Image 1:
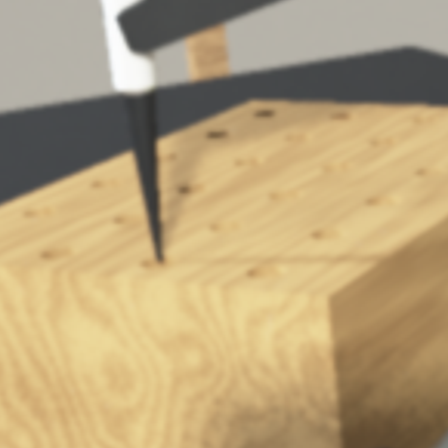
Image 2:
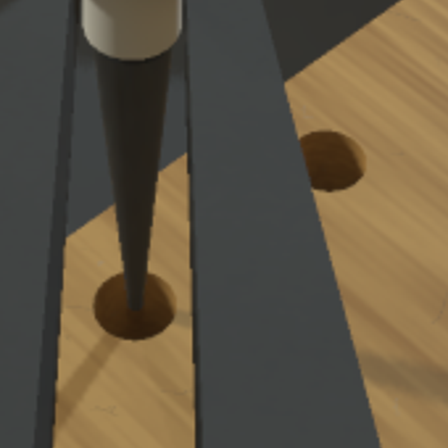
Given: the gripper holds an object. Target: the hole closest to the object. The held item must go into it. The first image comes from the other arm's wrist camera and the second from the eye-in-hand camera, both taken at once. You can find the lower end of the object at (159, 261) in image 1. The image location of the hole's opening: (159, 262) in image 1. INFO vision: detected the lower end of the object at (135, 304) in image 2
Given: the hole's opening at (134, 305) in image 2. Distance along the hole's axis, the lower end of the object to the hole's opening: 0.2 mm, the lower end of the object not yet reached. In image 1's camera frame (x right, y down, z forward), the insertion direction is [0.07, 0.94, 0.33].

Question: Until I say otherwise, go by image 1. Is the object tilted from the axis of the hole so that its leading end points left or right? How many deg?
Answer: 0°
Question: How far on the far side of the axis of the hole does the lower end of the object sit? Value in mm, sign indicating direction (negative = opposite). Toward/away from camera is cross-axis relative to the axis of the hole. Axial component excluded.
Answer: 0.1
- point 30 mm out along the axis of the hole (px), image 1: (137, 94)
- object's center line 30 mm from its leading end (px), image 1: (137, 93)
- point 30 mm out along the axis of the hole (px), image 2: (131, 39)
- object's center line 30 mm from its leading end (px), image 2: (132, 38)
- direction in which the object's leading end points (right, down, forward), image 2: [0.00, 0.81, 0.59]
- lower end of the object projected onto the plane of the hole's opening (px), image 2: (135, 306)
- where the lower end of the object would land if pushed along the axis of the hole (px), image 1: (159, 262)
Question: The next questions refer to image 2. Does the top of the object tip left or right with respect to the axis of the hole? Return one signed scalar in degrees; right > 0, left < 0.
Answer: 0
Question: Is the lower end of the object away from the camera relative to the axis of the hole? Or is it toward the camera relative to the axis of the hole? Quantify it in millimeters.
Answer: toward, 0.1 mm
